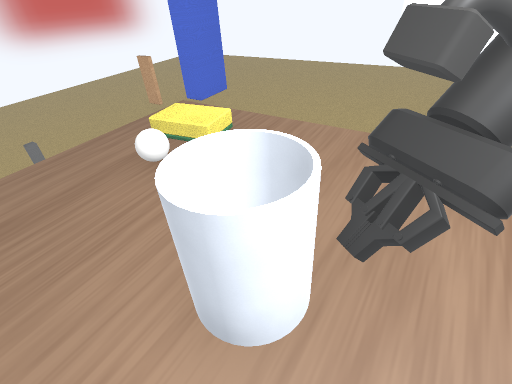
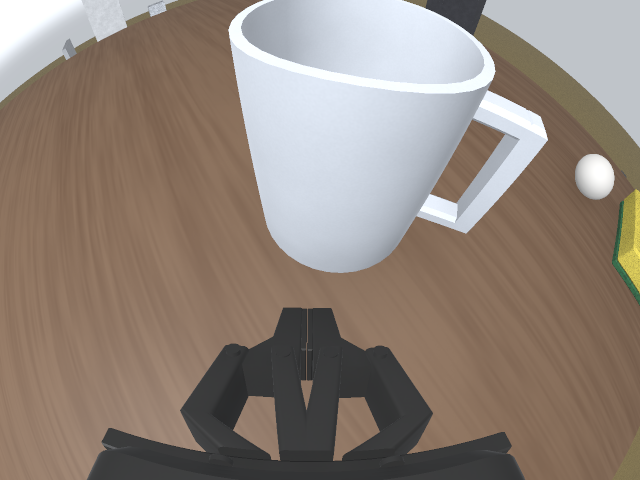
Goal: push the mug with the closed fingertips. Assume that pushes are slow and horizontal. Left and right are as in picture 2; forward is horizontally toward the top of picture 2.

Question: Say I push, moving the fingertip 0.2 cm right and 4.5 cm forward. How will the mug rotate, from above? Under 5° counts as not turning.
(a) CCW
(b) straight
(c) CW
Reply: c

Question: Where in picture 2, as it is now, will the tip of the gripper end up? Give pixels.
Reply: [312, 223]

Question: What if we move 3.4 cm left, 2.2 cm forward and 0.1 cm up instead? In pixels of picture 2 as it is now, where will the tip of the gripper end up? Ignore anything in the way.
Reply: [227, 267]

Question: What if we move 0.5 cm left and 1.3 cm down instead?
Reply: [294, 328]

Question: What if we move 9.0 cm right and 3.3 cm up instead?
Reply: [549, 292]

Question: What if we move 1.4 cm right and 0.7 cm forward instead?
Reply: [341, 305]
